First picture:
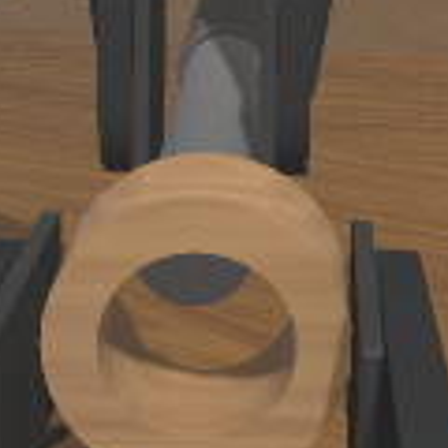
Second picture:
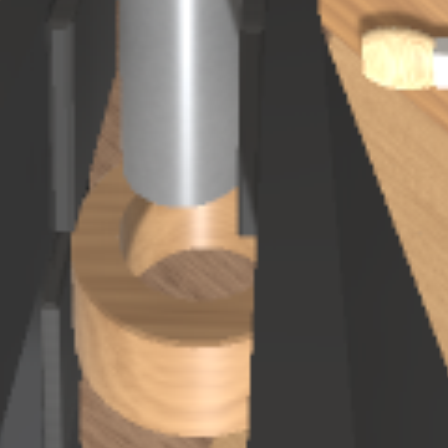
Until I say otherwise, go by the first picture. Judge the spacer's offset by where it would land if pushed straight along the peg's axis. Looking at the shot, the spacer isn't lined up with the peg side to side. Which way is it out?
Right
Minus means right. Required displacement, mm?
1.6 mm
